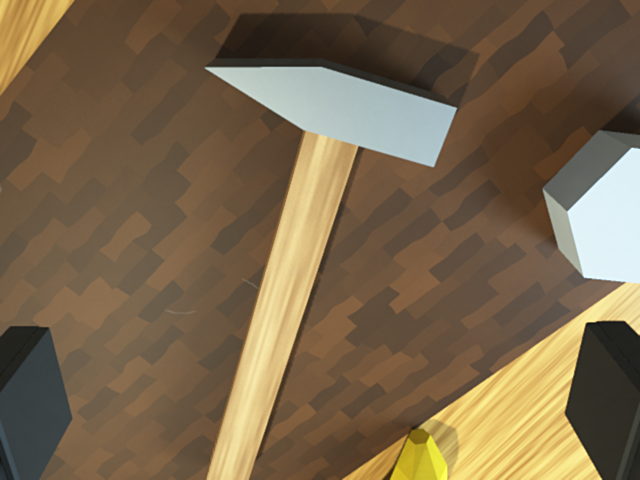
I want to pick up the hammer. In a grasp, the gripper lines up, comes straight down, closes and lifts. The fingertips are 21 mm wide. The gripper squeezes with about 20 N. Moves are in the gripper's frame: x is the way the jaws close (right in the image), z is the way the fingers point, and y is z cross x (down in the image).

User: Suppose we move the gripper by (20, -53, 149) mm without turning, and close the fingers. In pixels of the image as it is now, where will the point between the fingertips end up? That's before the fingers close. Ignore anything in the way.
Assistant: (368, 10)

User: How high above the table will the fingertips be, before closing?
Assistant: 4 mm

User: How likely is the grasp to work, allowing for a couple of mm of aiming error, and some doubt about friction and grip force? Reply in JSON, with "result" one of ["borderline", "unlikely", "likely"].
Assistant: {"result": "unlikely"}

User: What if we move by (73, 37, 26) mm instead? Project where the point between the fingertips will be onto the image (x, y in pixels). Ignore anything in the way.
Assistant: (610, 422)

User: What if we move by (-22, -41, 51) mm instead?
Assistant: (219, 88)

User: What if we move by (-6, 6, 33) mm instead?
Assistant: (292, 304)

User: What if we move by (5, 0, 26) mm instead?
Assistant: (342, 295)
